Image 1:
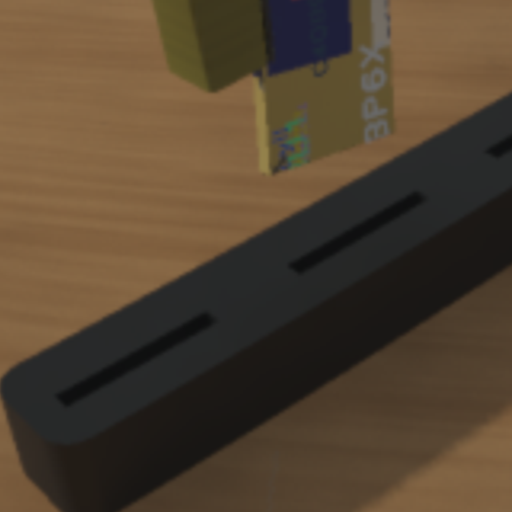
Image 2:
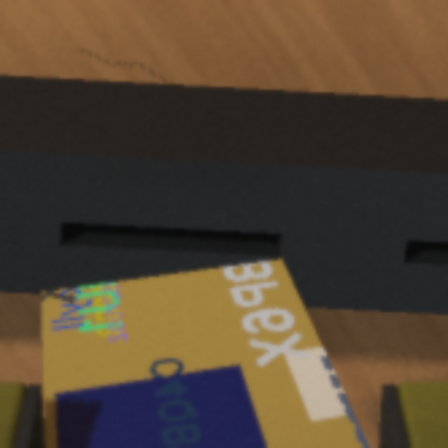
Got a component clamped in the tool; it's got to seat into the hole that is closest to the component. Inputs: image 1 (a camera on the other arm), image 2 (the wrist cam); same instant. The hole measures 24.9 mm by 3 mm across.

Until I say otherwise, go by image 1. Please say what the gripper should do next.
Swing the component's rear end 2° left and 15° towards the camera, pivoting on its leading end. Roll it 3° clockwise, as seen from its rear end. Move the component 3 mm right and 4 mm towards the camera. Then slide it straight in.
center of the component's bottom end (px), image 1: [329, 152]
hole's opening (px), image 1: [360, 231]
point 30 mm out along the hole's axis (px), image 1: [342, 51]
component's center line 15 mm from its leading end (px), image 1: [323, 50]
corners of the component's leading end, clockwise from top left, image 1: [260, 173], [385, 130], [395, 133], [270, 176]
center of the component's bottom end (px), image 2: [164, 284]
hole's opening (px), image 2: [170, 239]
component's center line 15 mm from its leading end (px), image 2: [190, 393]
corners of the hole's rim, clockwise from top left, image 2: [60, 222], [282, 233], [279, 256], [59, 245]
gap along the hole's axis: 12 mm
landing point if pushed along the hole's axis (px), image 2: [169, 203]
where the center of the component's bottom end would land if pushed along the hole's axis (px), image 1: [336, 219]
